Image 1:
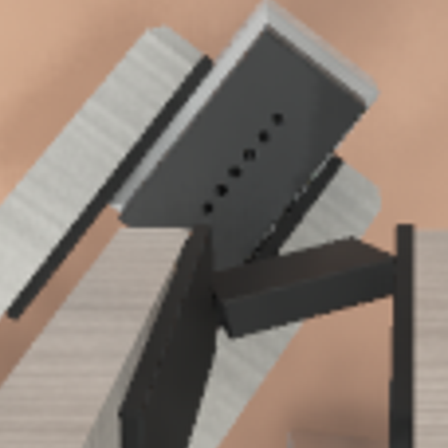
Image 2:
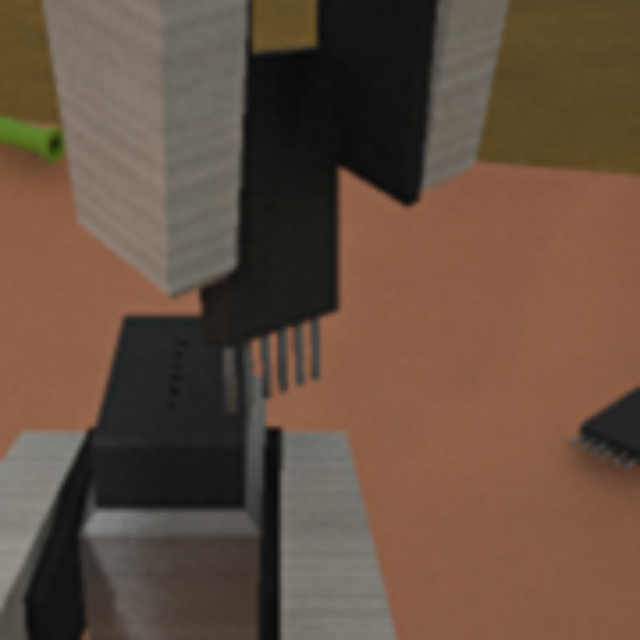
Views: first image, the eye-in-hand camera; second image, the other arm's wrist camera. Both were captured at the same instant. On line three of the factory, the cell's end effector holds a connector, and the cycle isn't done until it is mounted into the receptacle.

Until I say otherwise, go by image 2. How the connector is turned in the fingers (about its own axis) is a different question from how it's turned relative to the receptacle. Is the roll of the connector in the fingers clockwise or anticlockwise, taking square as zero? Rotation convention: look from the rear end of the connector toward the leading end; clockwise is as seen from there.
anticlockwise
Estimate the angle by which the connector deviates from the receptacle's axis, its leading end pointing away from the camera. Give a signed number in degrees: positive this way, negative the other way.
-12
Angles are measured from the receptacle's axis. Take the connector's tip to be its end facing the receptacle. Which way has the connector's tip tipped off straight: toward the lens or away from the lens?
Toward the lens, by 12°.
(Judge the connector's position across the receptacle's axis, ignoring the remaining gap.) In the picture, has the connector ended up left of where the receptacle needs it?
No
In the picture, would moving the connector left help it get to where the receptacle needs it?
Yes
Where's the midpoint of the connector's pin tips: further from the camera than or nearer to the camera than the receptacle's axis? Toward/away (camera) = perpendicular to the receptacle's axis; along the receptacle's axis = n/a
nearer
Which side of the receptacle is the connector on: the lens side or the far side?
the lens side
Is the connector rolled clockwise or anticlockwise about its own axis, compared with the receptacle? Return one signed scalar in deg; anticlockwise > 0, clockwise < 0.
-39
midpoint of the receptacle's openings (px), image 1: [242, 163]
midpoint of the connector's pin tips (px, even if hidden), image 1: [275, 265]
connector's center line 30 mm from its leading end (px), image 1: [310, 295]
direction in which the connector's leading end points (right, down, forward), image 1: [-0.21, 0.01, 0.98]
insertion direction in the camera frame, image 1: [-0.10, -0.16, 0.98]
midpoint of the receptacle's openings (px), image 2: [178, 371]
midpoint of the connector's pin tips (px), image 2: [275, 394]
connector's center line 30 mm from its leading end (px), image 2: [267, 77]
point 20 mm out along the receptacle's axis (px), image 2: [170, 184]
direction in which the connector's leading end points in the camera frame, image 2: [0.02, 0.97, 0.25]
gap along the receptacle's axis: 1 mm
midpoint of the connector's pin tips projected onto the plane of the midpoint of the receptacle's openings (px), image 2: [275, 404]
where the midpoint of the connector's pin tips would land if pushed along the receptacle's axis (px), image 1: [275, 262]
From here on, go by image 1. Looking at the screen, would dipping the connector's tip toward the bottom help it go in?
No
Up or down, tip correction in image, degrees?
Up 10°
